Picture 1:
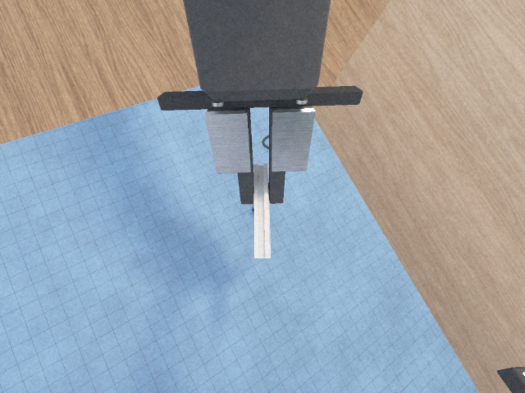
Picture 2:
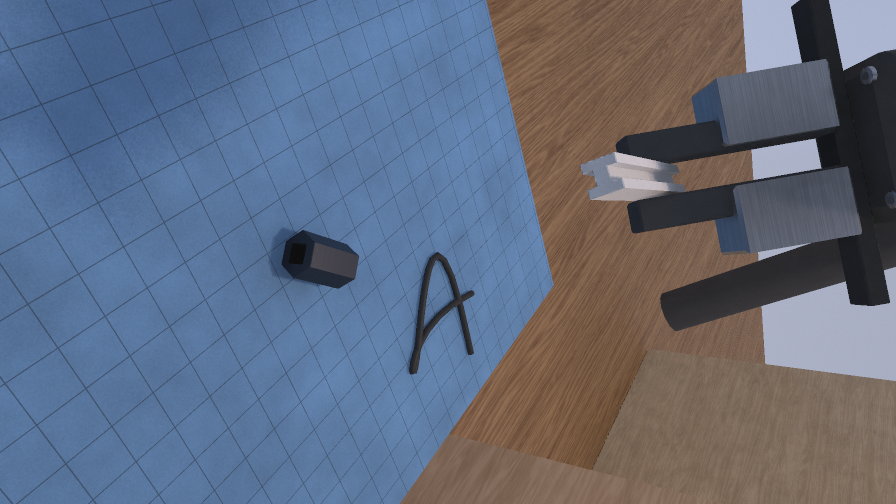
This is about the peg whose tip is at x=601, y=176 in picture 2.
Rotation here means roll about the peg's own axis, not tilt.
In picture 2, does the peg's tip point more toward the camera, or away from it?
Toward

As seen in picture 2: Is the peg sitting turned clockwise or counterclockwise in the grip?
Counterclockwise
